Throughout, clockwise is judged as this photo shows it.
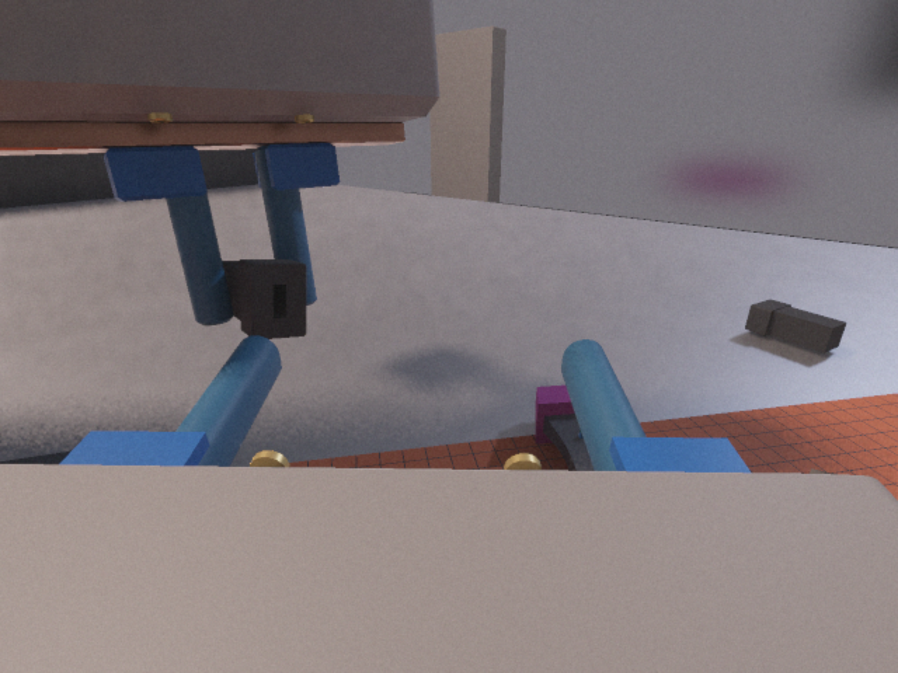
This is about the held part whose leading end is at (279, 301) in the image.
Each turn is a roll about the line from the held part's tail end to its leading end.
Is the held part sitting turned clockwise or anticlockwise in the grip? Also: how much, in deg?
Clockwise, 9.5 deg
